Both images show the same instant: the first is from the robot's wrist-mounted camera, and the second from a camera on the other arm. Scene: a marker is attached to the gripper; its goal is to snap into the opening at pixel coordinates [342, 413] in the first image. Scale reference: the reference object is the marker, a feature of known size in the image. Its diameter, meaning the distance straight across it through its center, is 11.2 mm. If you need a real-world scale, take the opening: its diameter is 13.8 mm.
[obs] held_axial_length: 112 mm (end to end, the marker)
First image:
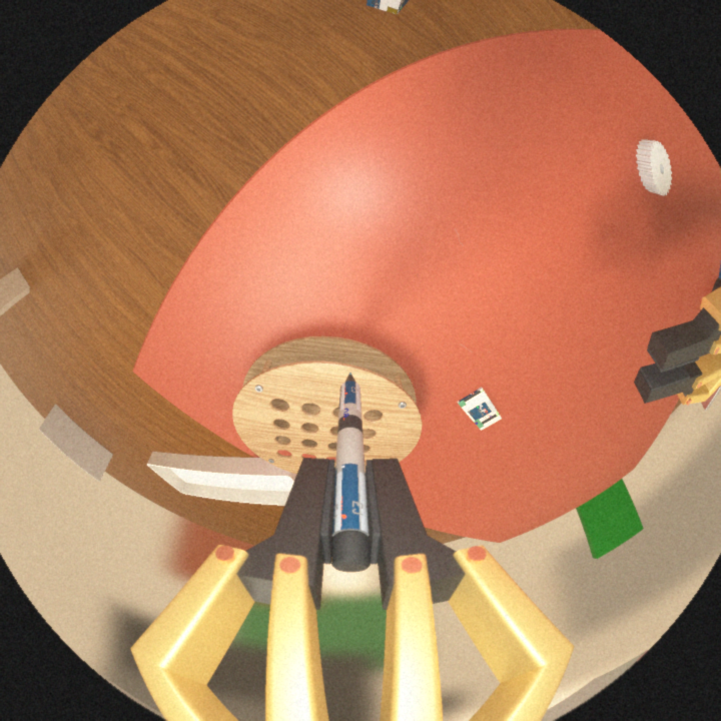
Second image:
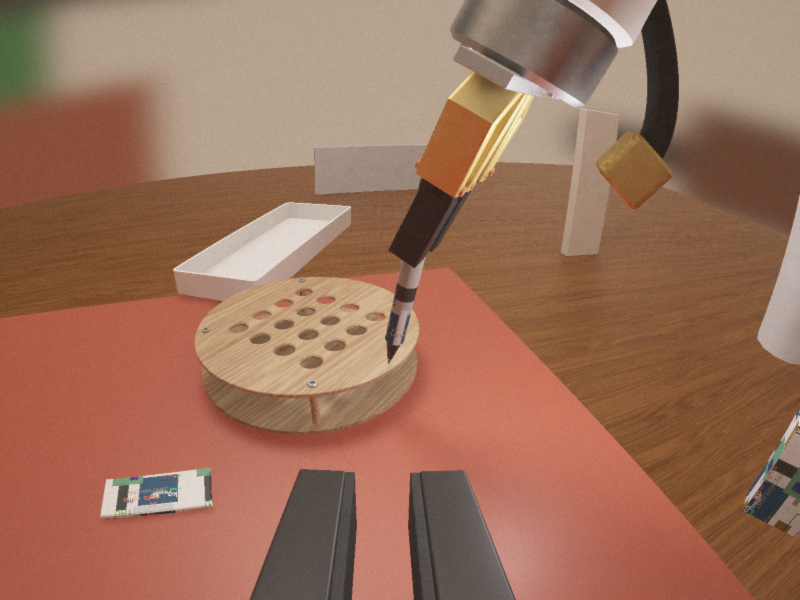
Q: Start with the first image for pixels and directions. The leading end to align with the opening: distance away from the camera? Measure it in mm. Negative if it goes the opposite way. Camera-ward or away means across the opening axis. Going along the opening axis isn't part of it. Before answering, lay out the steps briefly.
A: The first image: leading end at (350, 372), opening at (342, 413)
The second image: leading end at (388, 363), opening at (334, 344)
Let g be the gap along the axis, d the offset away from the first image's camera, and s the offset to the right in the first image
s ≈ 4.5 mm
In the first image it looks -25.0 mm out along the axis: 0.76 g + 0.64 d - 0.01 s = -25.0
In the second image it looks 31.0 mm across the axis (right is positive): -0.83 d - 0.56 s = 31.0
Solving: g = 1.2 mm, d = -40.4 mm
So: +40.4

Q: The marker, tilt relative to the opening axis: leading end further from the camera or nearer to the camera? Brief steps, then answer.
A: If it were straight, the marker would be seen about 41° from end-on
It's seen about 30° from end-on
Its back end leans 41 - 30 = 11° nearer to the camera, so its leading end points further from the camera
So: further

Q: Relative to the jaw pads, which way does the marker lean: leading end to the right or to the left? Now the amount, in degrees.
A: 0°
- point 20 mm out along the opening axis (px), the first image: (341, 436)
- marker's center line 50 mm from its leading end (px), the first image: (350, 428)
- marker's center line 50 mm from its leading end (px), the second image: (405, 291)
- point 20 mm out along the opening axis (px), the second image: (333, 316)
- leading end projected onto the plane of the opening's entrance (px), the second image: (388, 365)
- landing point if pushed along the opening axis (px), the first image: (350, 371)

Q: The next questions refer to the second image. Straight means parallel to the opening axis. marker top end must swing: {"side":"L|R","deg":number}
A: {"side":"L","deg":9}
